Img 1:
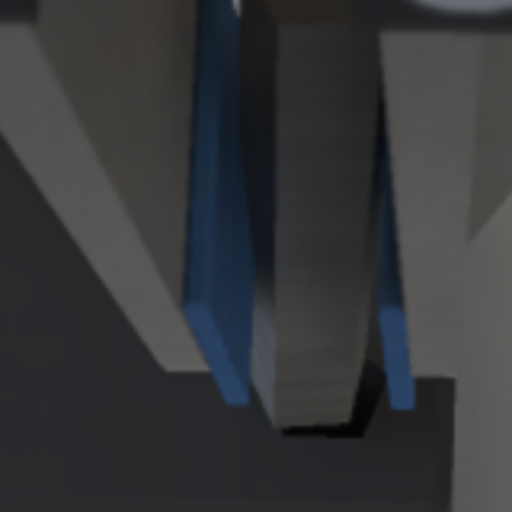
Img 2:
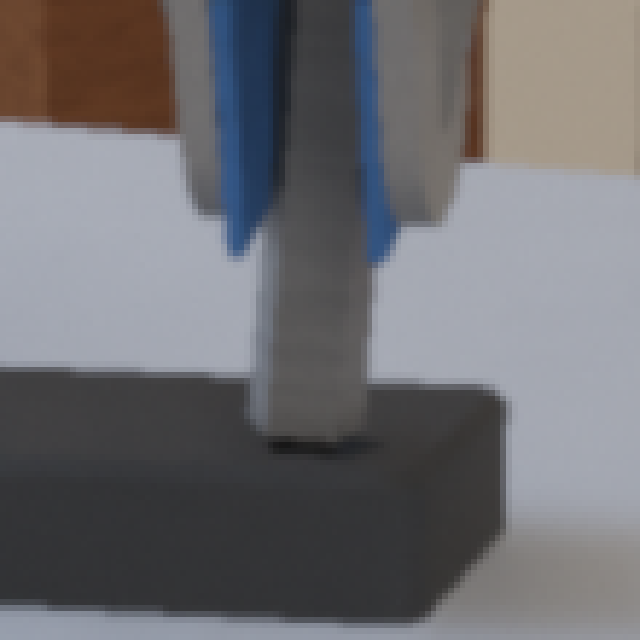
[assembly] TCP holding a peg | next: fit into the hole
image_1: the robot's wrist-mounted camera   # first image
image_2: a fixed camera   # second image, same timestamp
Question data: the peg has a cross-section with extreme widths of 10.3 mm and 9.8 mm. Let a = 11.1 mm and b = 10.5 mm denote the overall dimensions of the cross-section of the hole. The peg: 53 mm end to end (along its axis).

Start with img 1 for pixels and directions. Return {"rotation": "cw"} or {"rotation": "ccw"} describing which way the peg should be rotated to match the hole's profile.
{"rotation": "cw"}
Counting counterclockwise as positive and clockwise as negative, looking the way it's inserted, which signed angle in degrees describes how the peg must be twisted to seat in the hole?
-8.2°
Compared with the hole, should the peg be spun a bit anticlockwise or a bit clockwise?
clockwise
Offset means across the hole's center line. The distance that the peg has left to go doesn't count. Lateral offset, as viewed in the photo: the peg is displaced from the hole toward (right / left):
Left
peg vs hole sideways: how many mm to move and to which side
1.5 mm, right
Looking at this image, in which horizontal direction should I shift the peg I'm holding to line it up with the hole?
To the right.
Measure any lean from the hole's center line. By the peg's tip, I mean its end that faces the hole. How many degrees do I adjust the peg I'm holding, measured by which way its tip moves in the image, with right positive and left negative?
4.4°
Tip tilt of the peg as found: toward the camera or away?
As found, the tip is tilted 4.8° away from the camera.
